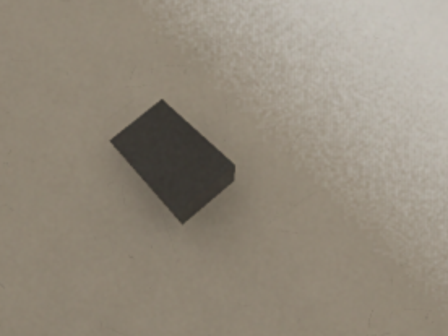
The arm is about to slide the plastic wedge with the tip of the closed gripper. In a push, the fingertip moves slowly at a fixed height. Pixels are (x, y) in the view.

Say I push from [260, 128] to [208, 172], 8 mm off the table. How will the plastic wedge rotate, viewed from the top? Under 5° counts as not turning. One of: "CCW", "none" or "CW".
CW
